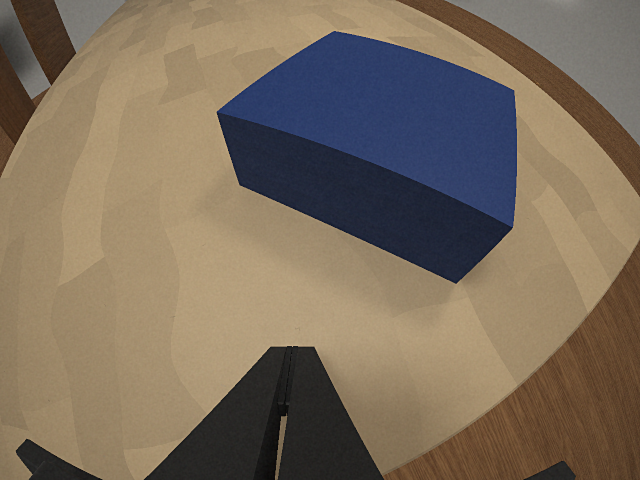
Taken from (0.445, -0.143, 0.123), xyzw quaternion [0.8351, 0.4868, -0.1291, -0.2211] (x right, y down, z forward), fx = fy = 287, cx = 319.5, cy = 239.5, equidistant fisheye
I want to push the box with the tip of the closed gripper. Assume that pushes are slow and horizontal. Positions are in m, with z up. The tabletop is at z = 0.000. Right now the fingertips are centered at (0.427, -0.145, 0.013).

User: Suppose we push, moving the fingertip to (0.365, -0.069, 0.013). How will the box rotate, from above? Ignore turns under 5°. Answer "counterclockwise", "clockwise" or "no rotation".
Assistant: no rotation

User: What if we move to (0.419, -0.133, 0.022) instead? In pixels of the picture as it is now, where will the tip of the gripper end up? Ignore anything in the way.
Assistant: (307, 314)
